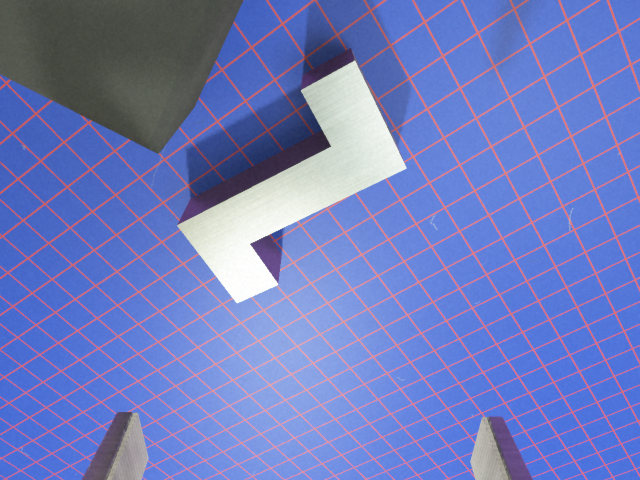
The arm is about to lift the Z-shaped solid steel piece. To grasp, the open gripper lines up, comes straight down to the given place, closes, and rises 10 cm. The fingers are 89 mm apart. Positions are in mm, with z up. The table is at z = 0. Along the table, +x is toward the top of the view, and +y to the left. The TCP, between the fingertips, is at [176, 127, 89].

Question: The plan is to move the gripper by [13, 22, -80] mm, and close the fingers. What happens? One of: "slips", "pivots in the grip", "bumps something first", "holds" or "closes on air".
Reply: holds
